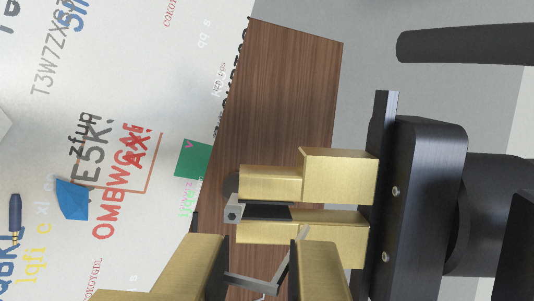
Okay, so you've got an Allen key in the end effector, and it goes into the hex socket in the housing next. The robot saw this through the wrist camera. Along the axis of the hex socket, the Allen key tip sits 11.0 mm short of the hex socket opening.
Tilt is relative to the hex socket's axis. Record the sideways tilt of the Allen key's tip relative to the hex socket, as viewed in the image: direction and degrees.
Right, 16°
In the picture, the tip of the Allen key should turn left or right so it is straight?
left
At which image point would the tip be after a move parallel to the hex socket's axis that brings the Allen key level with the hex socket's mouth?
(305, 216)
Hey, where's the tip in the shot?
(306, 227)
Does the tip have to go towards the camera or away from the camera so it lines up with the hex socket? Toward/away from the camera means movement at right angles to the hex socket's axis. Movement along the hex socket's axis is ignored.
Away
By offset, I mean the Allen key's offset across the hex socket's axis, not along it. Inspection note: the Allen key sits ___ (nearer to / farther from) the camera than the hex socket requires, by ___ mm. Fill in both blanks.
Nearer to, 4.9 mm
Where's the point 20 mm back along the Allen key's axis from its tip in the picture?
(294, 248)
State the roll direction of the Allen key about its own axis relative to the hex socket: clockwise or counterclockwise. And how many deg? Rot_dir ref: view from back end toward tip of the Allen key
Hard to tell from this view: probably between 10° clockwise and 25° counterclockwise. I'd look again from closer, or from another side.
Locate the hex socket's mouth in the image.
(231, 216)
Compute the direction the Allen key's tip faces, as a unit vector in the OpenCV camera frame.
[0.34, -0.17, 0.92]
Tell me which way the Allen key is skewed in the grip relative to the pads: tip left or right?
Right
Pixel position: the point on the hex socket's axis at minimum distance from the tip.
(227, 226)
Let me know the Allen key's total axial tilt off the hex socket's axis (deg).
16
